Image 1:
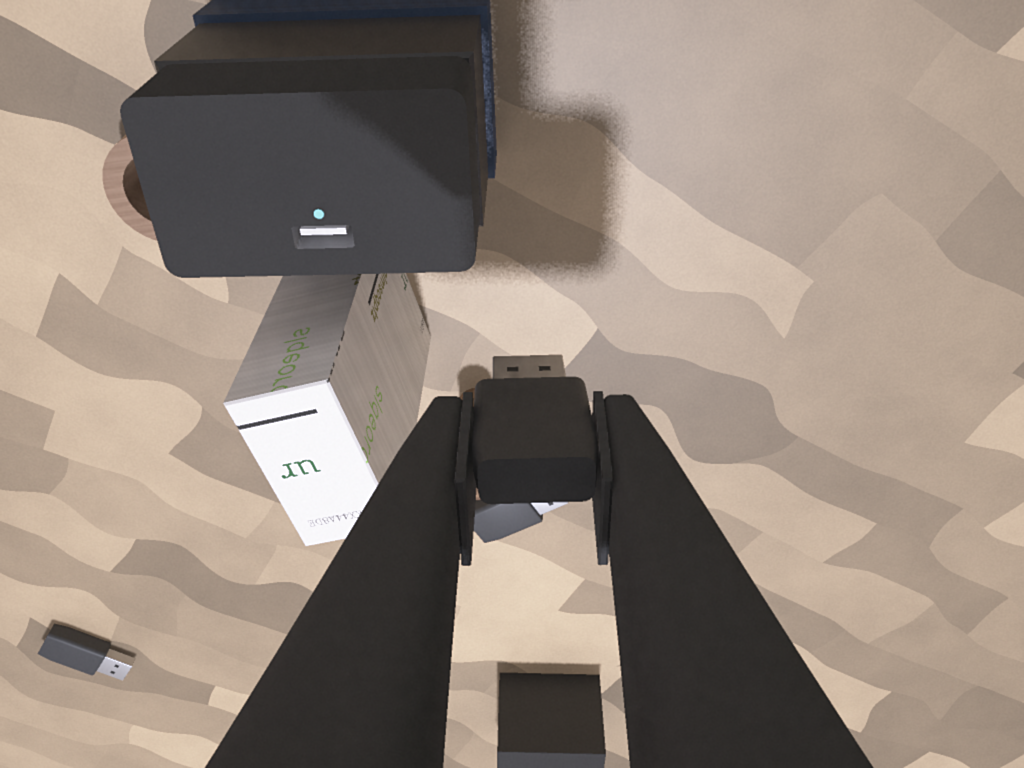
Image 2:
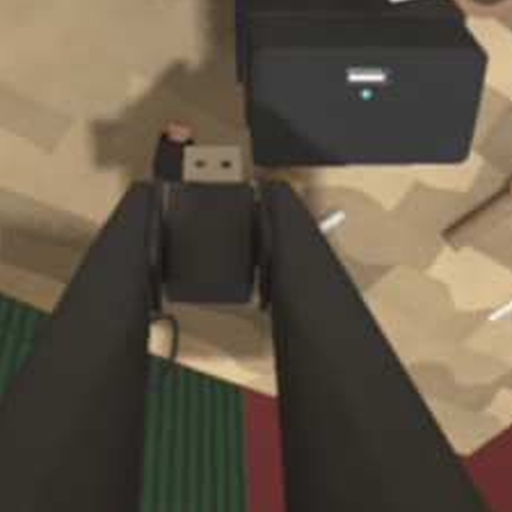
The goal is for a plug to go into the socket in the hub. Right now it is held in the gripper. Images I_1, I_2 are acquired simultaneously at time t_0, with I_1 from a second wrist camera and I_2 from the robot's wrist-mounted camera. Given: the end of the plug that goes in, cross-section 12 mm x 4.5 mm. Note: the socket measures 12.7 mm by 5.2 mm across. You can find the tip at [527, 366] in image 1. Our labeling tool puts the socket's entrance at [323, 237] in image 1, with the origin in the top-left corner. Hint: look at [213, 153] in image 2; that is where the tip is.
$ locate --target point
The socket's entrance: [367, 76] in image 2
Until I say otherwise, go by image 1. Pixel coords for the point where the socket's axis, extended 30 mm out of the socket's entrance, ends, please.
[292, 310]
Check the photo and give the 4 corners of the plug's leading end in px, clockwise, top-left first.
[492, 355], [562, 353], [562, 377], [493, 379]
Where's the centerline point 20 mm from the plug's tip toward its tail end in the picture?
[532, 422]
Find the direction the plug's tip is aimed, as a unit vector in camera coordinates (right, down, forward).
[-0.02, -0.44, 0.90]
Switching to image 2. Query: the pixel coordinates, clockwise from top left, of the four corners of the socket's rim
[345, 68], [390, 68], [388, 84], [344, 84]
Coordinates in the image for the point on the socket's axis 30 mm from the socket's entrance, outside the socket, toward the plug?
[391, 135]
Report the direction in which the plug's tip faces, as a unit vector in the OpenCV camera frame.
[0.04, -0.71, 0.71]
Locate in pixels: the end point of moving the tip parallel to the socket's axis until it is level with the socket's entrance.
[212, 63]
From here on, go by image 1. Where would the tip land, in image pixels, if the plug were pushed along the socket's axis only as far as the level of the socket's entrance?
[527, 251]
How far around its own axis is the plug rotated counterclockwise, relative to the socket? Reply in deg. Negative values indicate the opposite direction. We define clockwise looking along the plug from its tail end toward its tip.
-1
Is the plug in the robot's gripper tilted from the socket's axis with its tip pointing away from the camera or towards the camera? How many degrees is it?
10° away
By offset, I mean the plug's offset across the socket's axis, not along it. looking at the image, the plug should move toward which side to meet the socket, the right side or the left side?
the left side
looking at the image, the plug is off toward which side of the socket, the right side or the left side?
the right side
